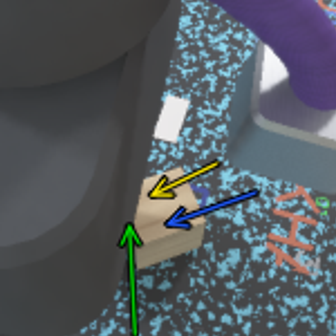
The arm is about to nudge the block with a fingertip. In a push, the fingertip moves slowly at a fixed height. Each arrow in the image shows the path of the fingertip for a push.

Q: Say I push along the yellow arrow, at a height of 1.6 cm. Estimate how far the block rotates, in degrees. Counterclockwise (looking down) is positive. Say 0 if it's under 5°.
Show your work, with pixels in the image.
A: The push goes from (217, 163) to (152, 194).
In the image, it goes mostly left.
The center of mass is at (159, 218).
The push's line passes above the center of mass.
Pushing left, above the center of mass, turns it counterclockwise.
Answer: 52
